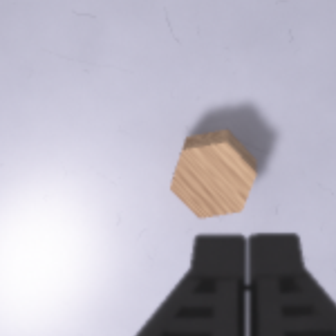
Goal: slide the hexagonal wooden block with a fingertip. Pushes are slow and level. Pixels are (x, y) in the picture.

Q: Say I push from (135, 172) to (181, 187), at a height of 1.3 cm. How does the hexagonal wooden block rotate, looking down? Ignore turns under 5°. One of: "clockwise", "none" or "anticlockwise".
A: anticlockwise
